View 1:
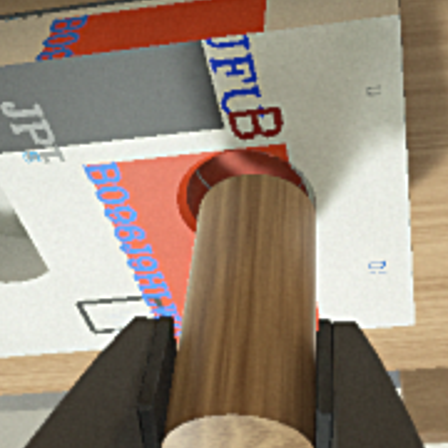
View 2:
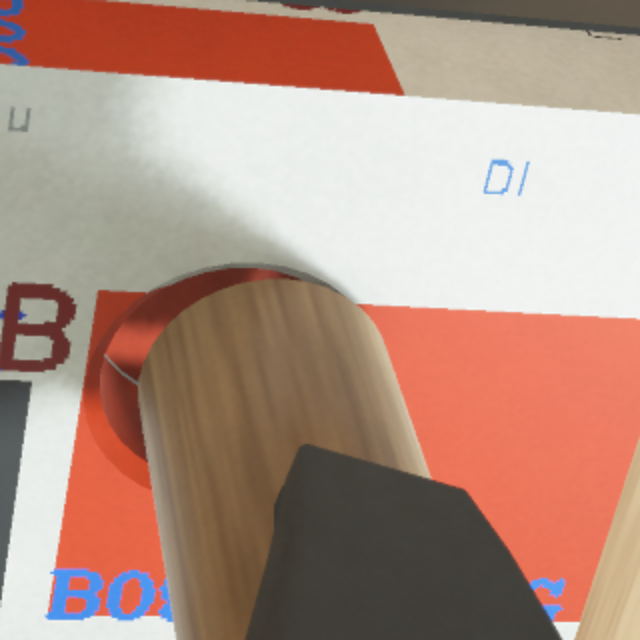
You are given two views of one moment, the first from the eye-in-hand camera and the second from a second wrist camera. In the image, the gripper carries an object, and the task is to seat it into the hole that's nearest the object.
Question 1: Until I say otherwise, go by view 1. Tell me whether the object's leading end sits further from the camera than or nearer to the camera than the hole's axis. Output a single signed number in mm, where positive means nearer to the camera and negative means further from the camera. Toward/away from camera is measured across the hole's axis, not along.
-1.6

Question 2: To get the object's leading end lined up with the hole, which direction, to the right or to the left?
left

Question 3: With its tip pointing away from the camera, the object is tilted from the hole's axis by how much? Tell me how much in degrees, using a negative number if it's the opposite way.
0.0

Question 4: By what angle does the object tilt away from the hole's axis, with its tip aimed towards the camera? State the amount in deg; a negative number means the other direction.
0.0

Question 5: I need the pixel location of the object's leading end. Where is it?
(257, 219)

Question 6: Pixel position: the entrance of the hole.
(246, 205)

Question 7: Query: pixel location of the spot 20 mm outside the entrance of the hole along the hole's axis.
(238, 288)

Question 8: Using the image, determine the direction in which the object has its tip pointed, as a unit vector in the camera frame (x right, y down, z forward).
[0.02, -0.75, 0.66]

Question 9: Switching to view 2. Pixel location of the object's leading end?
(264, 384)

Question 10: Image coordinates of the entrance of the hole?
(233, 387)

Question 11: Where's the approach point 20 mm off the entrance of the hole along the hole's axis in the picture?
(270, 550)

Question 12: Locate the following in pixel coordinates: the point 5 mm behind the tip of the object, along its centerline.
(273, 422)

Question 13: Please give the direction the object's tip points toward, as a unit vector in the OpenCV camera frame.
[-0.17, -0.49, 0.86]

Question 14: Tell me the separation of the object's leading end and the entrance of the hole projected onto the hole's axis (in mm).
1.7

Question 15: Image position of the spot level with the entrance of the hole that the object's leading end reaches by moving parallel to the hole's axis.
(261, 372)

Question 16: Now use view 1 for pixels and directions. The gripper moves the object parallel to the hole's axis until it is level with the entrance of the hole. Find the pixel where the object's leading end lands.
(258, 213)

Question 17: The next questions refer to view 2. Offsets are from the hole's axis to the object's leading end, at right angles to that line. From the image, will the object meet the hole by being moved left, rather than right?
Yes

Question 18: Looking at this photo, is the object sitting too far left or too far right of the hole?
It's sitting too far right.

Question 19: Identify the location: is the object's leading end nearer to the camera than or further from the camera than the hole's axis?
nearer

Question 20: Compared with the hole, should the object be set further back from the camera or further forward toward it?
Further back
